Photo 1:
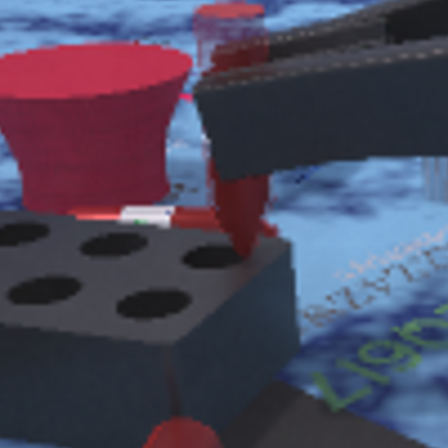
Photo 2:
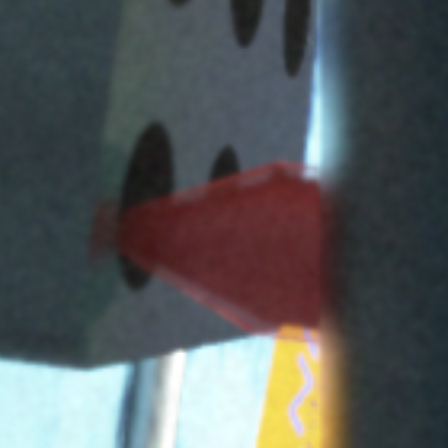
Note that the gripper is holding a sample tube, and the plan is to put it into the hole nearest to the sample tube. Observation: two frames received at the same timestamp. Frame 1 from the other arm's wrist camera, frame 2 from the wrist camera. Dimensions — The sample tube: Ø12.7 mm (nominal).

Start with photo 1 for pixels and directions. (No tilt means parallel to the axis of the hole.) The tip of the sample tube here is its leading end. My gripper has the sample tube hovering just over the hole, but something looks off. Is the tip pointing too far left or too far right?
Too far left.

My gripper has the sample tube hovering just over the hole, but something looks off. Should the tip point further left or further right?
Further right.

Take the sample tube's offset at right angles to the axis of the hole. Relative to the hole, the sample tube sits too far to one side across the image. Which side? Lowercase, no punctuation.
right
